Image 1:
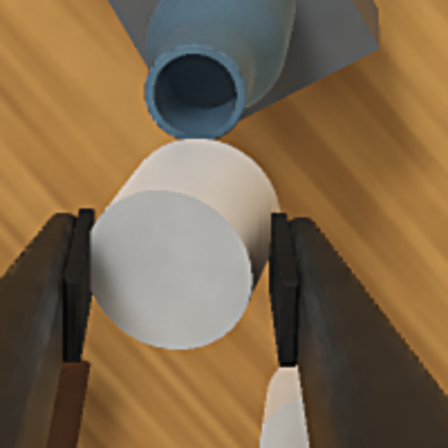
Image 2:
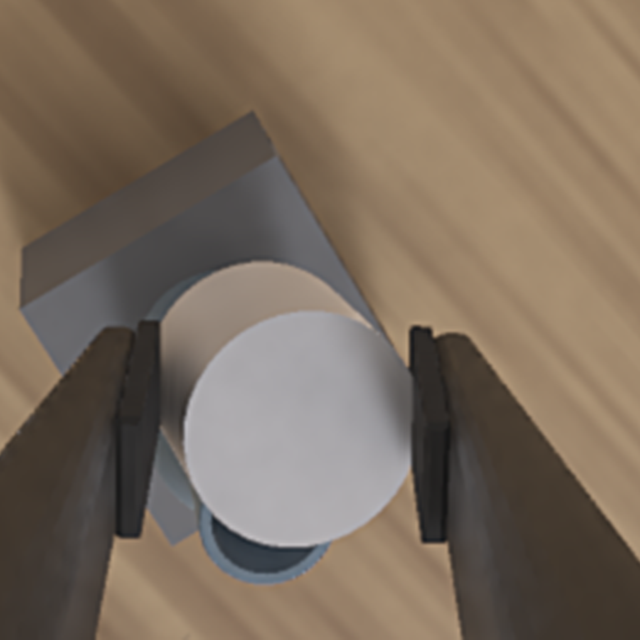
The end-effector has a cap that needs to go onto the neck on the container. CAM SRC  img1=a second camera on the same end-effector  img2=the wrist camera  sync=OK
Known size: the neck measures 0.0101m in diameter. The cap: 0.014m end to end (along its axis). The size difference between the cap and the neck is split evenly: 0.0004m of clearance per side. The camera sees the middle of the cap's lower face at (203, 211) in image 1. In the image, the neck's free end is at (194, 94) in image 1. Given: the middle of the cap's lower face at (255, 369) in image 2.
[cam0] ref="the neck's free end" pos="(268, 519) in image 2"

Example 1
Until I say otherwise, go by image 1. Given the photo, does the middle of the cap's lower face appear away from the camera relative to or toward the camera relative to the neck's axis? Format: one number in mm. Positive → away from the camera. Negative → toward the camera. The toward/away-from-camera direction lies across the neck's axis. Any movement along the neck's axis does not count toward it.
+10.7
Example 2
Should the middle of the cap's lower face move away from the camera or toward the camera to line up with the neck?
toward
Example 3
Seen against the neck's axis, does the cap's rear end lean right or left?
left
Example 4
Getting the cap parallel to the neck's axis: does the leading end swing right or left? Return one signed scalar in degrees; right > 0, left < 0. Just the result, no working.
-6
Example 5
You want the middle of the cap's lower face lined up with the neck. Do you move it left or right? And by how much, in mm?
left, 4.7 mm
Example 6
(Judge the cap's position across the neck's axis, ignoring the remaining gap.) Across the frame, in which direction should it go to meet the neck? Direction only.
left
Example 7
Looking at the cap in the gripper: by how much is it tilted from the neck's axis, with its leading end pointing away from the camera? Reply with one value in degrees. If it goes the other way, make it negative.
-4
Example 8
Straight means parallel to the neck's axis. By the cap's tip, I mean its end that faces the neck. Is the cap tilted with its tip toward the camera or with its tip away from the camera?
It's tilted 4° with its tip toward the camera.
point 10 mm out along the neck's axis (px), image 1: (181, 126)
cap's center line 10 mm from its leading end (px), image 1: (177, 253)
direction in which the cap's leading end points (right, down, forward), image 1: [0.24, -0.26, 0.93]
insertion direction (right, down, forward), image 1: [0.12, -0.23, 0.96]
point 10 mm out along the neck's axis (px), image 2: (284, 578)
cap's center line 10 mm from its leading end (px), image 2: (289, 412)
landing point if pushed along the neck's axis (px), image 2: (253, 364)
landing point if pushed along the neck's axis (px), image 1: (204, 207)
